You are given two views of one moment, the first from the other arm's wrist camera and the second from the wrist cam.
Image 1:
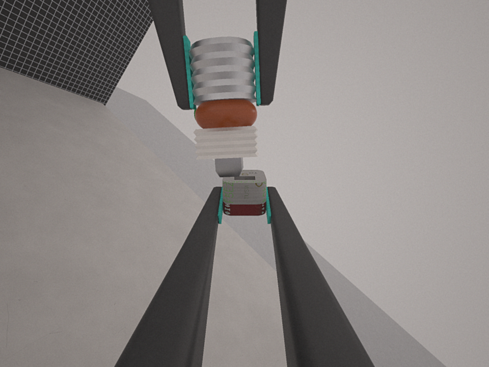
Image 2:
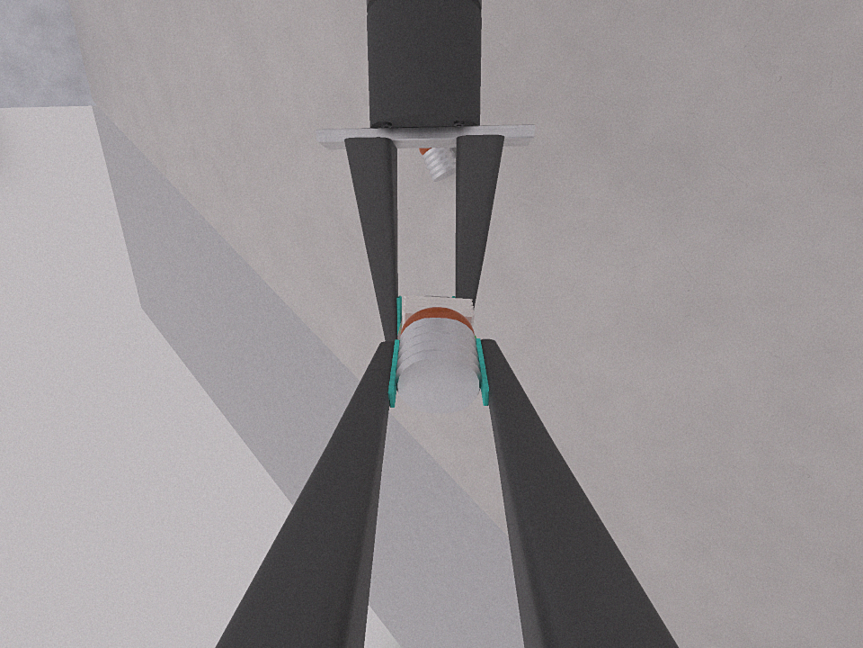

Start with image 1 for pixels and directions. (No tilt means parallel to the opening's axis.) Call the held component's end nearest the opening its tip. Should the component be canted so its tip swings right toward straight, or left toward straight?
Left
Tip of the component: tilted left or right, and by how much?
Right by 3°
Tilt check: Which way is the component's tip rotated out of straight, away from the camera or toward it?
The tip is rotated 4° toward the camera.
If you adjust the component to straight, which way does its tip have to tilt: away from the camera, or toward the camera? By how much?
Away from the camera, 4 degrees
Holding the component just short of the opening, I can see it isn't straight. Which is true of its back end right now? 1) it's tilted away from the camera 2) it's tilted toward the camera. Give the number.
1
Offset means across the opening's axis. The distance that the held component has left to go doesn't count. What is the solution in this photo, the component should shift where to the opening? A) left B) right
B
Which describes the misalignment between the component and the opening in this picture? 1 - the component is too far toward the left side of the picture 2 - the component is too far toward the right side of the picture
1
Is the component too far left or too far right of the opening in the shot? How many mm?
Left, 8.1 mm
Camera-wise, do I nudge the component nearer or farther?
farther
